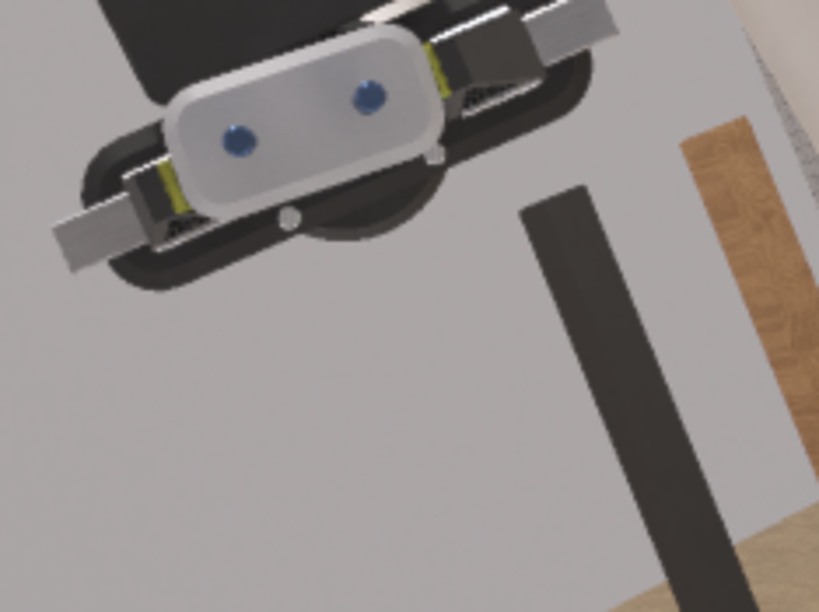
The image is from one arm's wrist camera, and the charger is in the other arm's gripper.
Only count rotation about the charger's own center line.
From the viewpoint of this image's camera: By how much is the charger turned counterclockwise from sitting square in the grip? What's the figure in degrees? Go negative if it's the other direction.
-5
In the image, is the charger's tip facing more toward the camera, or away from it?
Toward
